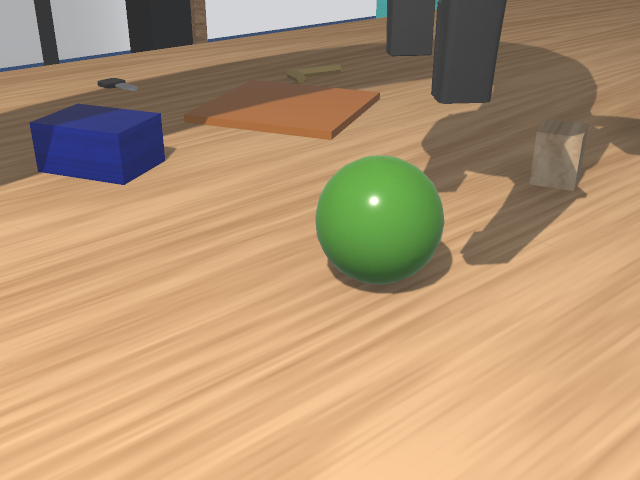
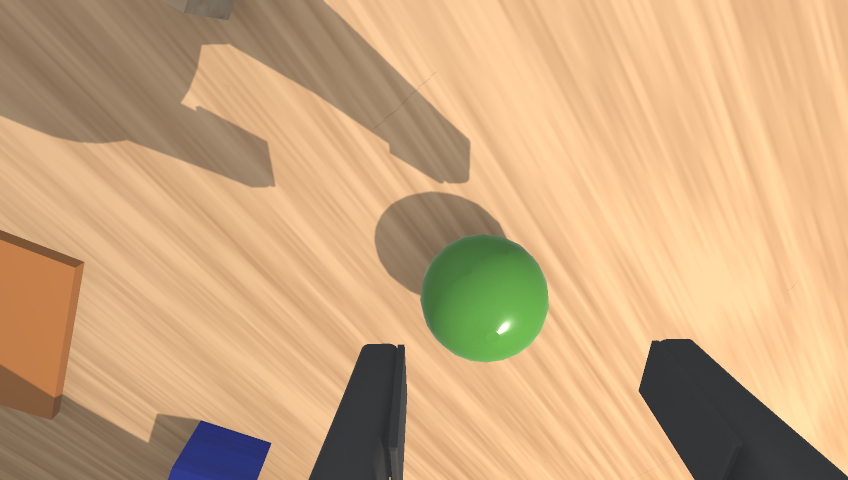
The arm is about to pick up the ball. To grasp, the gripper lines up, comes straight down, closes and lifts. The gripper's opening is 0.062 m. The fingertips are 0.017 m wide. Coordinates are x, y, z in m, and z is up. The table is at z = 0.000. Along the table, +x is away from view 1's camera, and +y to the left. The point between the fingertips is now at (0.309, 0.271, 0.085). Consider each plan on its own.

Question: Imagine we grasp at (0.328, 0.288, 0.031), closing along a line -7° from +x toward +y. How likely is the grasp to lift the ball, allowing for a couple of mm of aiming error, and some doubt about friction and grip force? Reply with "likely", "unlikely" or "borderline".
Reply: unlikely

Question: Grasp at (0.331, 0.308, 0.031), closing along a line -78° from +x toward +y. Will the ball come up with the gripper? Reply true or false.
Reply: false

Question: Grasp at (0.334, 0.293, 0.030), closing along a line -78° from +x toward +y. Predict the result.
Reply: It slips out as the fingers close.

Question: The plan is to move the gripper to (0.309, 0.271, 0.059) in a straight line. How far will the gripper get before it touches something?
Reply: All the way

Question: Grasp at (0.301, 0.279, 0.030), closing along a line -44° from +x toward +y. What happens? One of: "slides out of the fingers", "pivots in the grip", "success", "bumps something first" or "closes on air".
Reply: success

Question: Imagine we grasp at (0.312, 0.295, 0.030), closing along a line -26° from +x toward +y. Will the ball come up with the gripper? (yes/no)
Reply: yes

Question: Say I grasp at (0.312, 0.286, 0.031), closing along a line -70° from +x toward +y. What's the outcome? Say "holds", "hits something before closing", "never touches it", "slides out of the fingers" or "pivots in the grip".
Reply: holds

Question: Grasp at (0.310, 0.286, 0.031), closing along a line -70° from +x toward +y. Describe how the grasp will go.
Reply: It's held firmly, and lifts cleanly.
